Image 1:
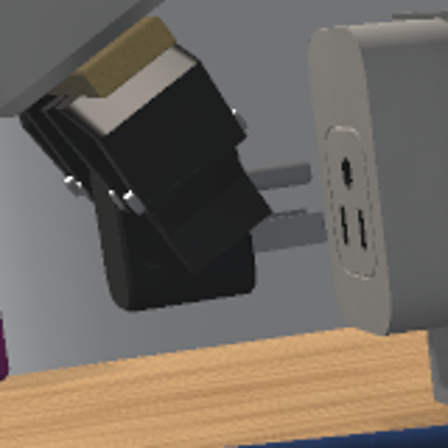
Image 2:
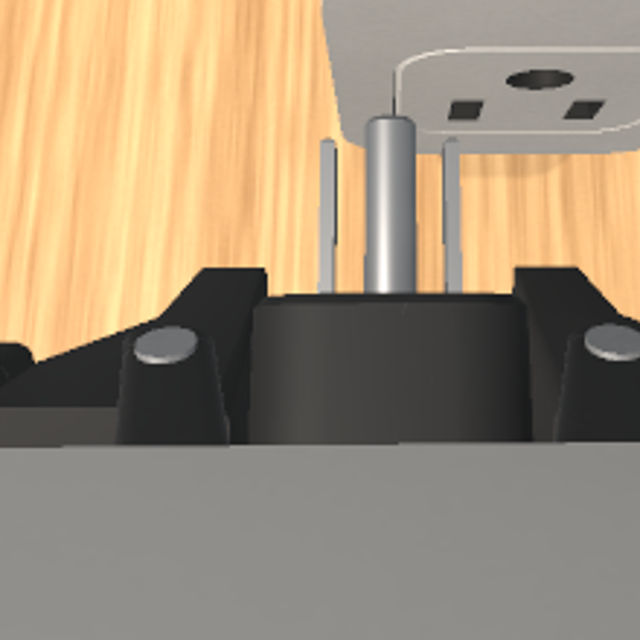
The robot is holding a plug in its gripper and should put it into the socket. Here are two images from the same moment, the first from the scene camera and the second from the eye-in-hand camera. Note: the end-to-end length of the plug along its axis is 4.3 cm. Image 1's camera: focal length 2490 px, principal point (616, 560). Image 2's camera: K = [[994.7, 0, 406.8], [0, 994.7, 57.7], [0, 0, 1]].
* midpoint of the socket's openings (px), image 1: (350, 202)
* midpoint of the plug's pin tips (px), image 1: (312, 200)
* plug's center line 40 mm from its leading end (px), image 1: (123, 228)
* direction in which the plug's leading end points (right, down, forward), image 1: [0.92, -0.19, 0.35]
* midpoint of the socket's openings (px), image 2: (531, 96)
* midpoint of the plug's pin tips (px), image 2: (390, 133)
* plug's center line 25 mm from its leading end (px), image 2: (390, 395)
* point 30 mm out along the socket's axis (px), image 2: (546, 407)
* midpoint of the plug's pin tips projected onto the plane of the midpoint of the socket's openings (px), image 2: (390, 96)
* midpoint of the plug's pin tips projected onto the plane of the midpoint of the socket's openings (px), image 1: (330, 198)
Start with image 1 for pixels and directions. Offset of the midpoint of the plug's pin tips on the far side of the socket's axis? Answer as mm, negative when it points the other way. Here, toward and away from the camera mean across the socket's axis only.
14.4
